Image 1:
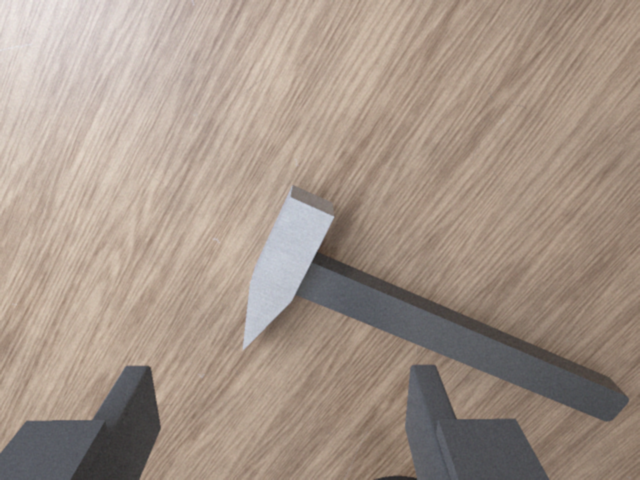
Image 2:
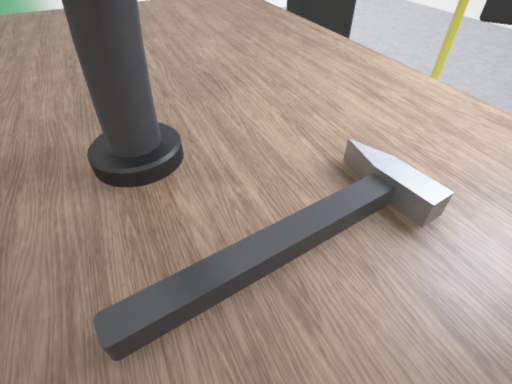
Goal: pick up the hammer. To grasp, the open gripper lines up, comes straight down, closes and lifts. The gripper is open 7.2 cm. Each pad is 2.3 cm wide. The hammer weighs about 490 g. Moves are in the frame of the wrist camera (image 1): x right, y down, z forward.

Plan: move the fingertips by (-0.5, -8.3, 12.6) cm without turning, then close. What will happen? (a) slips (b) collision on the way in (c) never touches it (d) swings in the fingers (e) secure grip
a

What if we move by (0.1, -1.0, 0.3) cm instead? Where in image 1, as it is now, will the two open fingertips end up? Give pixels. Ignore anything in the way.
(164, 360) and (408, 359)

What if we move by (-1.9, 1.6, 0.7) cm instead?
(104, 440) and (340, 439)

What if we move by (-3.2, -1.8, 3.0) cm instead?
(98, 315) and (300, 314)

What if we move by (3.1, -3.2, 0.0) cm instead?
(265, 285) and (513, 284)

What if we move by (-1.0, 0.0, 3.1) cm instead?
(161, 365) and (362, 365)

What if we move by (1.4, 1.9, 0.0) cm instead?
(204, 462) and (453, 461)

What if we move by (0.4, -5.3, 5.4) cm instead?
(215, 220) and (391, 220)
